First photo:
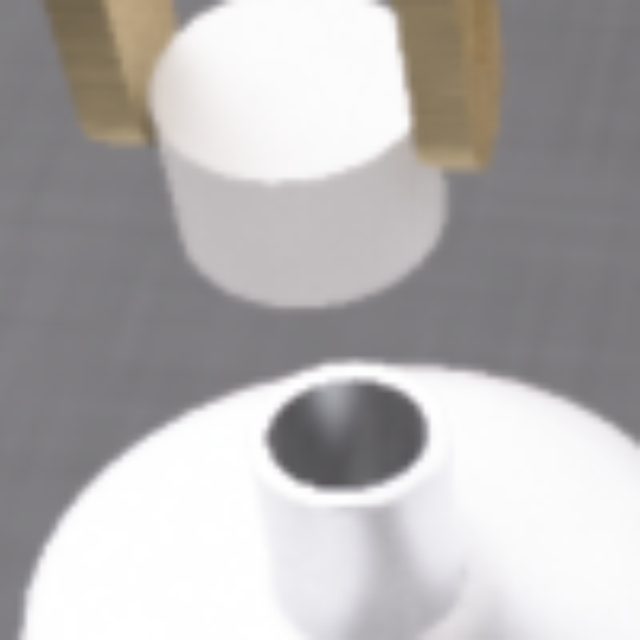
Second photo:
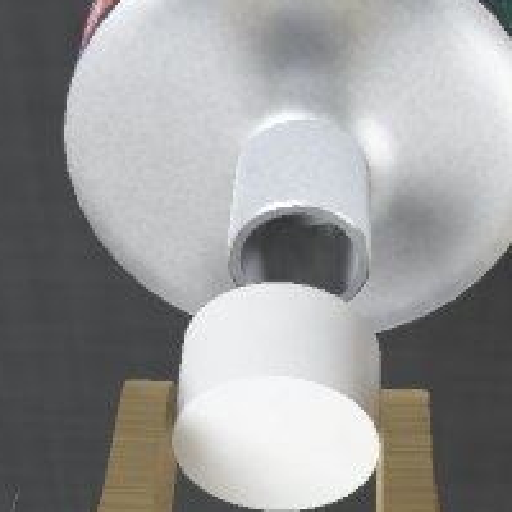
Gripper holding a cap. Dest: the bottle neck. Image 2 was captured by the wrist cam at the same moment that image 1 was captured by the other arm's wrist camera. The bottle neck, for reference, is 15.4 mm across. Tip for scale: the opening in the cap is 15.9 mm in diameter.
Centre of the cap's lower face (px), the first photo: [313, 214]
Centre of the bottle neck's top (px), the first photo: [347, 434]
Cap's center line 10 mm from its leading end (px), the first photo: [293, 105]
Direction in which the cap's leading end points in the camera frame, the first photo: [0.01, 0.55, 0.84]
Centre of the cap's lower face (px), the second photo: [281, 352]
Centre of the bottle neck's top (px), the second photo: [299, 262]
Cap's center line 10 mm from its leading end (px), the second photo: [276, 431]
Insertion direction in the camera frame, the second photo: [0.01, -0.71, 0.70]
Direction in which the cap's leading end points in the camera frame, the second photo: [0.02, -0.76, 0.65]
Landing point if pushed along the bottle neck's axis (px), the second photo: [288, 237]
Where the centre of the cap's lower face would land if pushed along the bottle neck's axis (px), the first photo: [341, 402]
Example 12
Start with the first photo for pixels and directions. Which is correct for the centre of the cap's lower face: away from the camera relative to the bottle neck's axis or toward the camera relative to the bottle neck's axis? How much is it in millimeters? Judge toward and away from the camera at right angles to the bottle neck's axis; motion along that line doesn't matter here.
3.5 mm away
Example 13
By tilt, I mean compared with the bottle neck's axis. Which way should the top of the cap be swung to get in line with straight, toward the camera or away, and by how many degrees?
Away from the camera, 3.6°
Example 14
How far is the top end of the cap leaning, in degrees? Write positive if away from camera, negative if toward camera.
-3.6°
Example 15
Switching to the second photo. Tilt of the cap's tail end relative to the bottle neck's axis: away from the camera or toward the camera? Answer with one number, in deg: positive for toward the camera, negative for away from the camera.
-3.9
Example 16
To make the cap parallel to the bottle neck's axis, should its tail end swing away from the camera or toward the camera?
Toward
